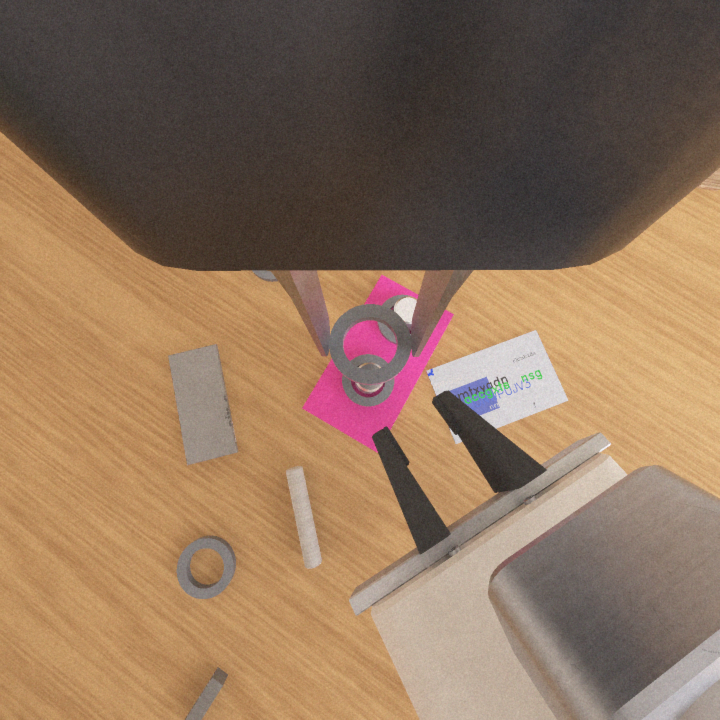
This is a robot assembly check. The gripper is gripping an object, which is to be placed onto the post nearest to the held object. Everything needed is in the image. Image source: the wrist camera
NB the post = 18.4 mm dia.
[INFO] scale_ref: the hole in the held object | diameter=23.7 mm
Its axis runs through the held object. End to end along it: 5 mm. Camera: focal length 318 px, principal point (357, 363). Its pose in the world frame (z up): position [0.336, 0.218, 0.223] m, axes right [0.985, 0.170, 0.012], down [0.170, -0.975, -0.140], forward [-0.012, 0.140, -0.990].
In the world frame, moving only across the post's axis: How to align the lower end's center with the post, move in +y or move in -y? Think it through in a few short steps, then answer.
Move right ≈ 2.7 mm, along [0.99, 0.17, 0.00]
Move down in the image ≈ 8.7 mm, along [0.17, -0.99, 0.00]
y: 2.7 × 0.17 + 8.7 × -0.99 = -8.2 mm
Final answer: -y

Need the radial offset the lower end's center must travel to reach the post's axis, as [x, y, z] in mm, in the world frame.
[4.1, -8.1, 0.0]

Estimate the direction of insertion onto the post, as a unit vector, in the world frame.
[0.00, 0.00, -1.00]

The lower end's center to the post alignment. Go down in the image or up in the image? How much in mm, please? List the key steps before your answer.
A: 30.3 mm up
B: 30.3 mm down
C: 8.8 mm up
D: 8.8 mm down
Lower end at (370, 345), post at (369, 376)
Gap along the axis ≈ 54.1 mm
Pushed straight on, it lands at (365, 362)
Its miss has a component of 14.1 px up in the image
Scale that way ≈ 1.61 px/mm
Offset = 14.1 / 1.61 = 8.8 mm
Final answer: D

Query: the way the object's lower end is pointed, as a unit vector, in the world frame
[0.06, -0.04, -1.00]
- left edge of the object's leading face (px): (330, 346)
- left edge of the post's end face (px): (356, 376)
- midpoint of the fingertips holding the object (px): (370, 342)
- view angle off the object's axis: 14°
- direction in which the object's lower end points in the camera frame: [0.04, 0.19, 0.98]
